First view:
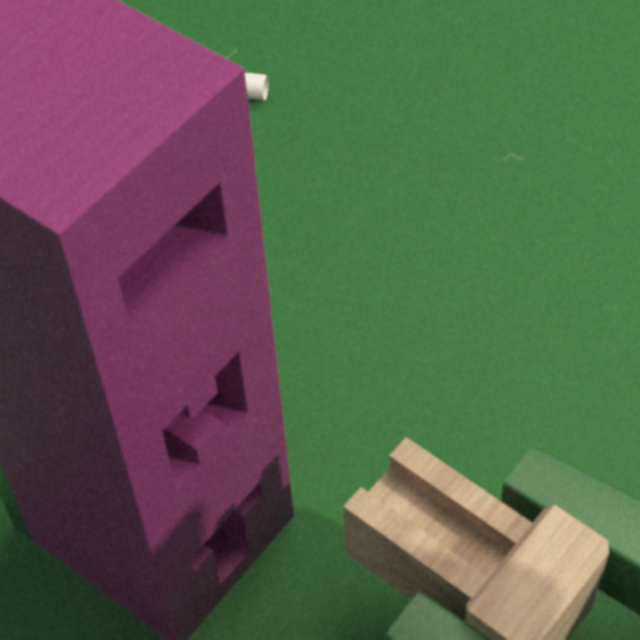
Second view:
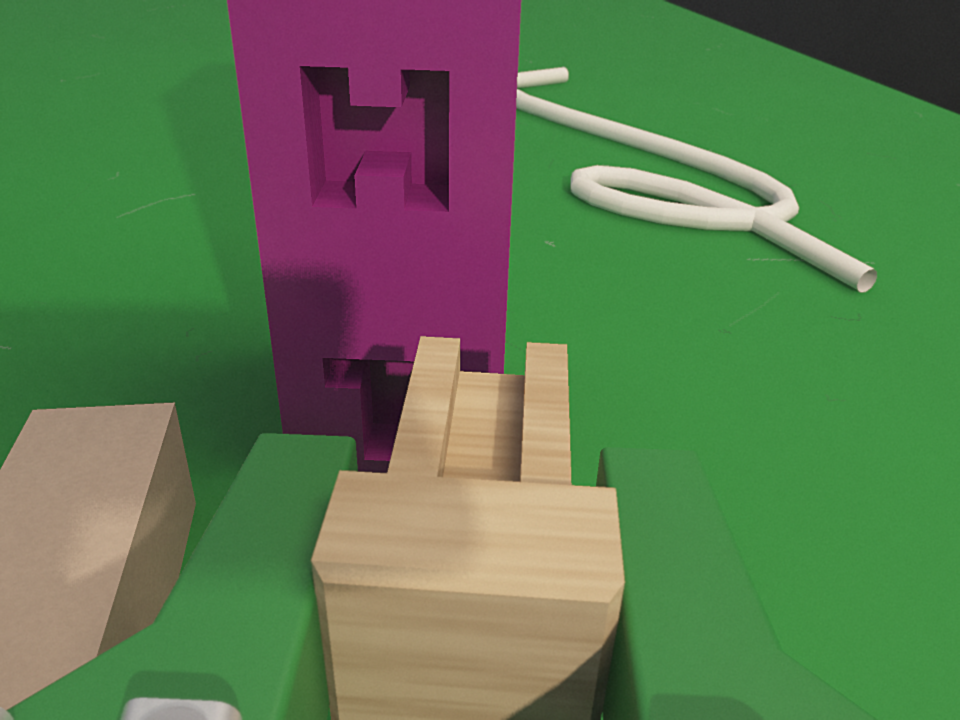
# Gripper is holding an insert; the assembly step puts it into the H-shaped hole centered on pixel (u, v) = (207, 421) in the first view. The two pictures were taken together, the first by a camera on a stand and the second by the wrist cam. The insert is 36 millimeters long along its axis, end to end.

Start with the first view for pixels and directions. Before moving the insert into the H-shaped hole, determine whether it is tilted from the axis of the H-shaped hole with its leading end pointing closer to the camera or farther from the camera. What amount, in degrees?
0 degrees
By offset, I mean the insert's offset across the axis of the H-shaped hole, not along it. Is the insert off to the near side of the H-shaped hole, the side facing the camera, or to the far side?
far
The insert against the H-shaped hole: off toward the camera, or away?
away
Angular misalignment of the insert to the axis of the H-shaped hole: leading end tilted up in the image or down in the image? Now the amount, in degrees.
up, 2 degrees
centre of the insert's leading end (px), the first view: [375, 495]
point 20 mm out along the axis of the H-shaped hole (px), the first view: [314, 492]
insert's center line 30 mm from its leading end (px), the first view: [530, 605]
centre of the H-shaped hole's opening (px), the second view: [377, 142]
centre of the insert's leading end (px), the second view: [491, 399]
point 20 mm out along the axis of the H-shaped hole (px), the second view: [349, 208]
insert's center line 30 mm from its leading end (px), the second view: [469, 616]
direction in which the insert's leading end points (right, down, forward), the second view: [0.07, -0.55, 0.83]
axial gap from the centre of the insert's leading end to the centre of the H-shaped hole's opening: 20 mm
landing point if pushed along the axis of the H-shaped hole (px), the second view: [494, 312]
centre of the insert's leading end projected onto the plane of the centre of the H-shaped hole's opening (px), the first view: [278, 432]
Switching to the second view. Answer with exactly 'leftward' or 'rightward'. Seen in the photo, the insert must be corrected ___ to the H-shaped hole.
leftward
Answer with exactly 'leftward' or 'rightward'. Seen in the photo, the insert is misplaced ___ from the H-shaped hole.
rightward
